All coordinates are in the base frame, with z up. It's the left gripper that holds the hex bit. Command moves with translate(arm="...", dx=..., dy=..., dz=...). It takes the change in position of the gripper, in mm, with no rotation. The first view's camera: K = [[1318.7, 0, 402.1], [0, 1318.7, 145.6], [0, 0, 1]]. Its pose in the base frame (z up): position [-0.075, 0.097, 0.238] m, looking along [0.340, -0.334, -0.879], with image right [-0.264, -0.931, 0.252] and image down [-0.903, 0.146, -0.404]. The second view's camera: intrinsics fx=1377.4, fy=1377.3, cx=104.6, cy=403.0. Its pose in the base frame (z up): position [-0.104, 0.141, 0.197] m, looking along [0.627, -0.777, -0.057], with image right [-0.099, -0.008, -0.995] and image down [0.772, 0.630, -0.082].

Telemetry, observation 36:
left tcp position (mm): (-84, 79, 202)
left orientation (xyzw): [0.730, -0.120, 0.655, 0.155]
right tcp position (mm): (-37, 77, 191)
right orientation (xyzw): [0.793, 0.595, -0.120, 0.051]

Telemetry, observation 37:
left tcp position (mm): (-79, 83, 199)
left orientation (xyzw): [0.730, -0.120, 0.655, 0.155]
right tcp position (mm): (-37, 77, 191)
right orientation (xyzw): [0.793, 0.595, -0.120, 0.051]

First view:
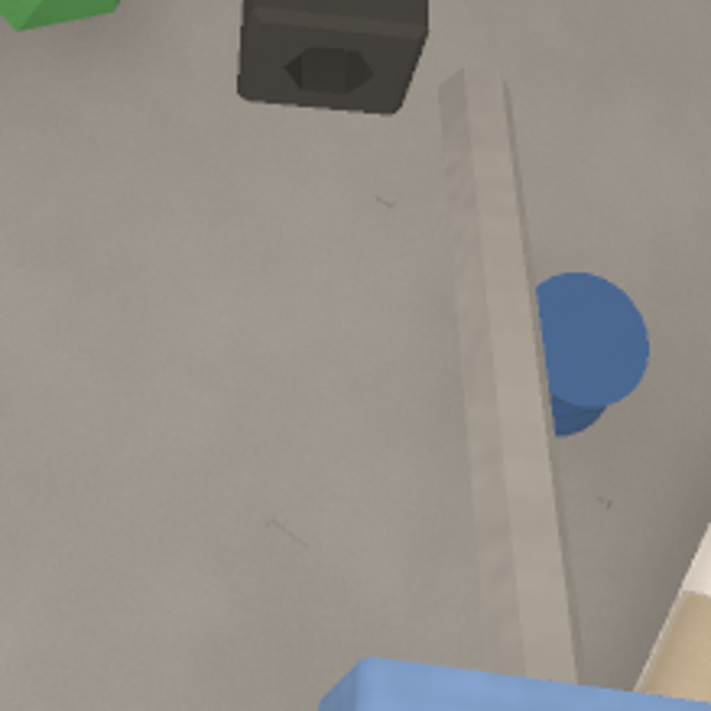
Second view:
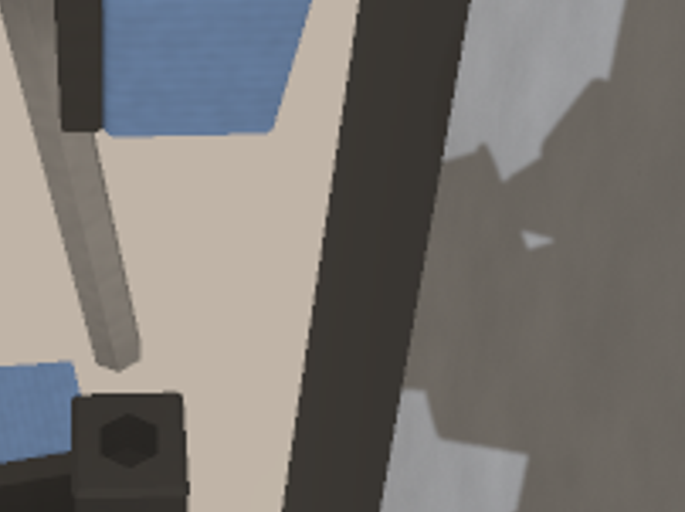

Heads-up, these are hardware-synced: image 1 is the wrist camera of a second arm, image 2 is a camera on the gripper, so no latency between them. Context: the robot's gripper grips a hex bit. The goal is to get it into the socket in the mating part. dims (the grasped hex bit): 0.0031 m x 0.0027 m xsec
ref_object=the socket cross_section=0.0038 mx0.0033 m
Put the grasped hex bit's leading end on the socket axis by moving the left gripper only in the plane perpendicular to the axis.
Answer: translate(arm="left", dx=2, dy=6, dz=-1)

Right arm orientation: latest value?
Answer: [0.793, 0.595, -0.120, 0.051]

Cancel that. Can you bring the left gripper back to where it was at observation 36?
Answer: translate(arm="left", dx=-5, dy=-4, dz=3)
